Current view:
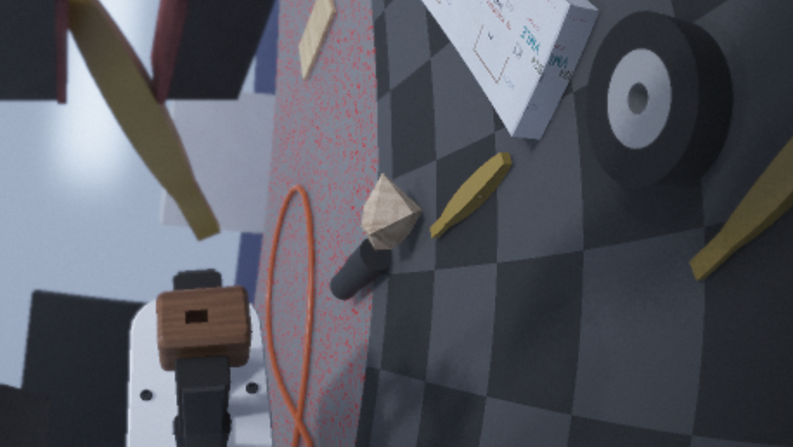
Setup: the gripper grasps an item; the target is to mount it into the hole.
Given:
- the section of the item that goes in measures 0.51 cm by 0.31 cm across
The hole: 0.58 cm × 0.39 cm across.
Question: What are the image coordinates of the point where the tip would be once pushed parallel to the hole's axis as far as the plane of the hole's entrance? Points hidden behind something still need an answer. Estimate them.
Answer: [209, 316]
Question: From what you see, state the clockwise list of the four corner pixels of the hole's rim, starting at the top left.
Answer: [184, 310], [207, 309], [208, 322], [185, 323]
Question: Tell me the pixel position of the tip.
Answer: [209, 233]
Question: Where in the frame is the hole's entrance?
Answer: [196, 316]
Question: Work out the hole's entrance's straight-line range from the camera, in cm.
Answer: 15.6 cm
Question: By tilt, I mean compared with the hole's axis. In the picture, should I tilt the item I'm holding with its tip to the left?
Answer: Yes
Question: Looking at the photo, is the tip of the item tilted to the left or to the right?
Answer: To the right.
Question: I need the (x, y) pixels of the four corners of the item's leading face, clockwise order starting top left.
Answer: [197, 232], [219, 223], [221, 233], [198, 242]
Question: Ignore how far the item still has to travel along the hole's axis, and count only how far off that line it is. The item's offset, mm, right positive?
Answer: 3 mm
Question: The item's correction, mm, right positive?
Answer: -3 mm
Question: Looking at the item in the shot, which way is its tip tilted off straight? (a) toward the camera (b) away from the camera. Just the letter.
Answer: a
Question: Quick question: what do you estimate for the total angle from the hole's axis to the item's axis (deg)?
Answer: 25.3
